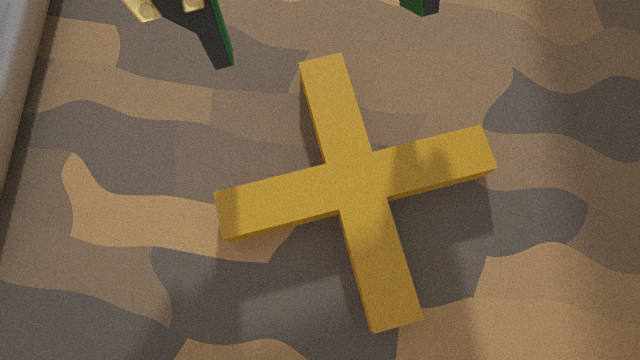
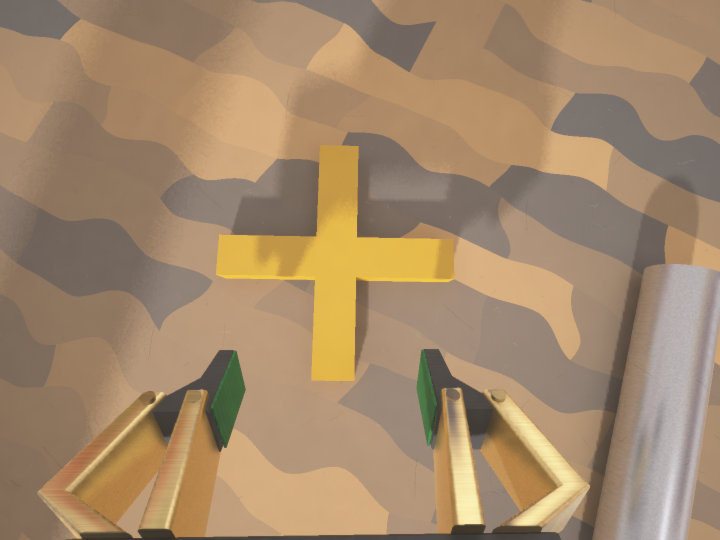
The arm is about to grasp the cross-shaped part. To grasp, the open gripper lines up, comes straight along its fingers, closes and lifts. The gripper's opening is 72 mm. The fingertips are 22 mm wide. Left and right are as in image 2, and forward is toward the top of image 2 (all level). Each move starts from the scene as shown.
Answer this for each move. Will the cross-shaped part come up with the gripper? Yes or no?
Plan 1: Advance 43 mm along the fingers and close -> Yes
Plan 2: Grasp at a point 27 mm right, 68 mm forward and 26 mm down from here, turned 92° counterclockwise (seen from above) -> Yes
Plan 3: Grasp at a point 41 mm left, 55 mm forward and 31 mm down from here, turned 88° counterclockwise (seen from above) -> Yes
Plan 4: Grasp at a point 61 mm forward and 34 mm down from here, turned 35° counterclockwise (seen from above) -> No
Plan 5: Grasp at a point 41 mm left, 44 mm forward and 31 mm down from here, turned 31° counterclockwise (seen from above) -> No
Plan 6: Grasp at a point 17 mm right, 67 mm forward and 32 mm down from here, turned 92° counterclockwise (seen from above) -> Yes
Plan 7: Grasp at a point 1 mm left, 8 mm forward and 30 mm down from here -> Yes
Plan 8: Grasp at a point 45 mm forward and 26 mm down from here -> Yes
